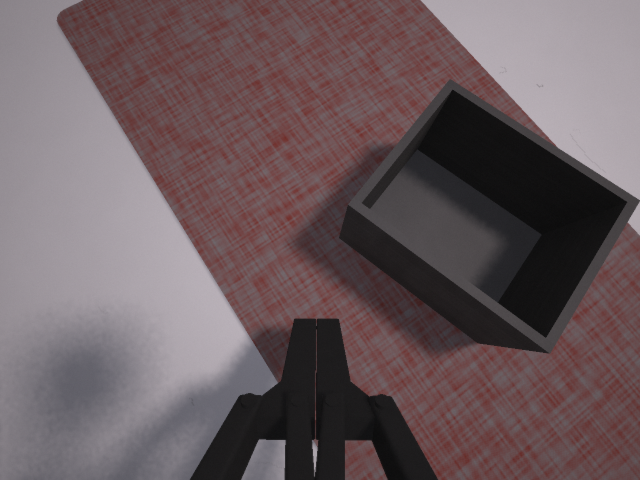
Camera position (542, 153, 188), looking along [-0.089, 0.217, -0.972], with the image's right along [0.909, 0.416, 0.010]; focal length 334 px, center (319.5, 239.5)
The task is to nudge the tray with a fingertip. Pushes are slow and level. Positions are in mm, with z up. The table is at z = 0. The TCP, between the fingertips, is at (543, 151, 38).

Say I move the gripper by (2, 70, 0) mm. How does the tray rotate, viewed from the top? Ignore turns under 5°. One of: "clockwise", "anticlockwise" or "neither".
clockwise

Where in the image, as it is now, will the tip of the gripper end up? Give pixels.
(381, 193)

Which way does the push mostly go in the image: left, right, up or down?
up
